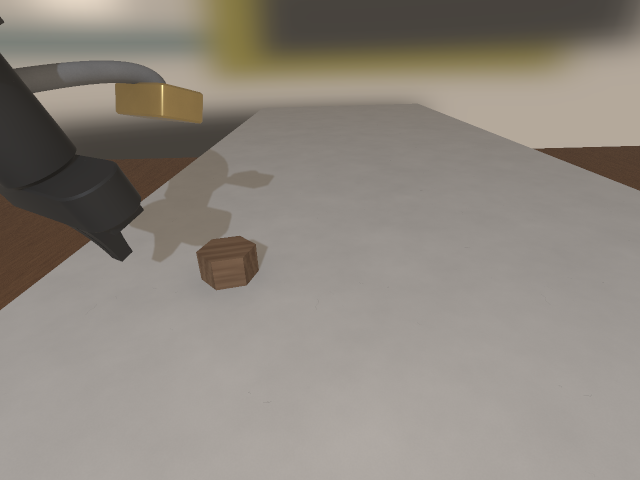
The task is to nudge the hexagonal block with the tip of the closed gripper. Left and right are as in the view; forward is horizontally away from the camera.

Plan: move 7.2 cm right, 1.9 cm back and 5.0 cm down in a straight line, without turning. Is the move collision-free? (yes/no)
no
